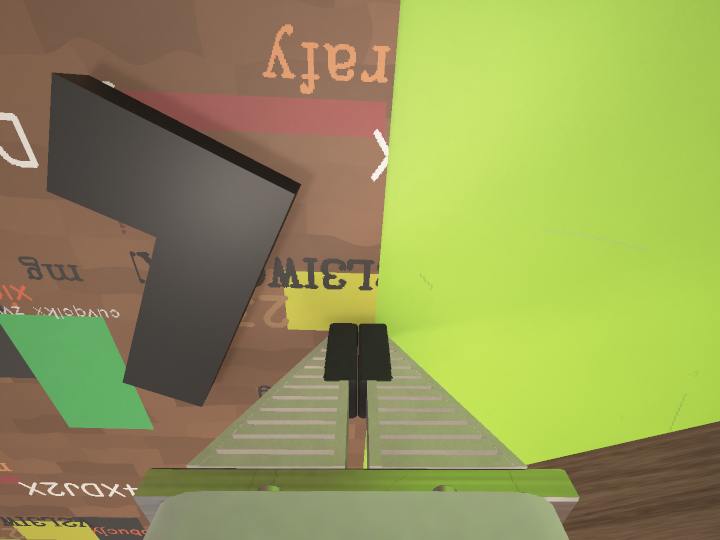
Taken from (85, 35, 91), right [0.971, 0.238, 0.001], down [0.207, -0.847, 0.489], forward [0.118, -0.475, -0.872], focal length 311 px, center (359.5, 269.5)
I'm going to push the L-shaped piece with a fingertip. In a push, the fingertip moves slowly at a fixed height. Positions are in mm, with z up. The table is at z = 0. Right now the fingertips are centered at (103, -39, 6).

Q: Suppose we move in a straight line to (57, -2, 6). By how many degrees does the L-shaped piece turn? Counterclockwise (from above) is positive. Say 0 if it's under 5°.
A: 27
